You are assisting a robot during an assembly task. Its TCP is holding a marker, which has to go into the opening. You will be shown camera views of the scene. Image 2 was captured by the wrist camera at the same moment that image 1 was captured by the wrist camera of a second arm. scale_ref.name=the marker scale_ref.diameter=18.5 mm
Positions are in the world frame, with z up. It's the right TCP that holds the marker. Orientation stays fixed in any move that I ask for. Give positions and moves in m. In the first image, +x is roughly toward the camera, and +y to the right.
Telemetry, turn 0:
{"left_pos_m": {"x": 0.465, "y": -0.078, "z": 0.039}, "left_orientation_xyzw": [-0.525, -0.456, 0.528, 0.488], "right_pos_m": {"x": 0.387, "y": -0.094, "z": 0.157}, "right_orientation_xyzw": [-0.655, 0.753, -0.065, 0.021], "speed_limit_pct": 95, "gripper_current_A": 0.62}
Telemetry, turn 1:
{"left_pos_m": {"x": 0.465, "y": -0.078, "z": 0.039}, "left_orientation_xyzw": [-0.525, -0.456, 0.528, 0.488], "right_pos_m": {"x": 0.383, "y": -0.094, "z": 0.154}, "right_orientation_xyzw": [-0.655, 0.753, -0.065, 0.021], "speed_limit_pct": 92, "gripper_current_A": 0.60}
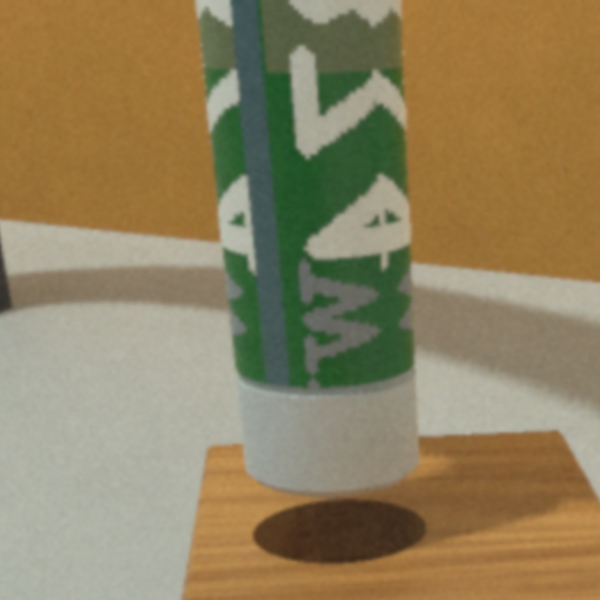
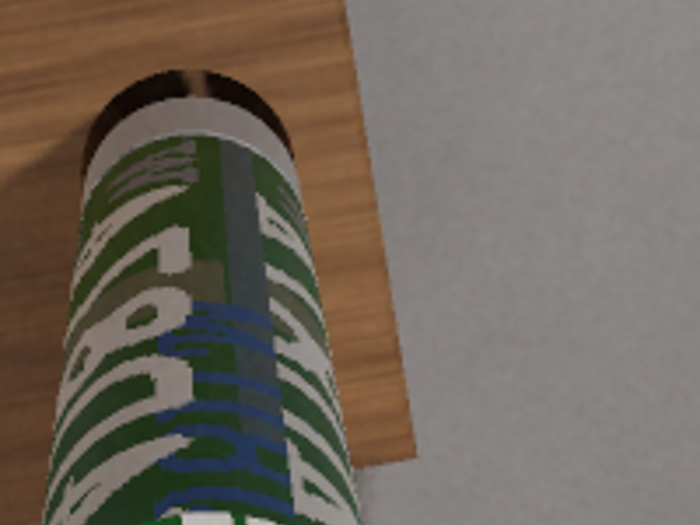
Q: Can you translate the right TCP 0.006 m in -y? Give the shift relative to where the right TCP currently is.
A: {"x": 0.000, "y": -0.006, "z": 0.000}

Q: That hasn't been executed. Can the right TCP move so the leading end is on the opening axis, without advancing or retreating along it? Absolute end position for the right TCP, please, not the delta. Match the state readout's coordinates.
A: {"x": 0.383, "y": -0.094, "z": 0.154}
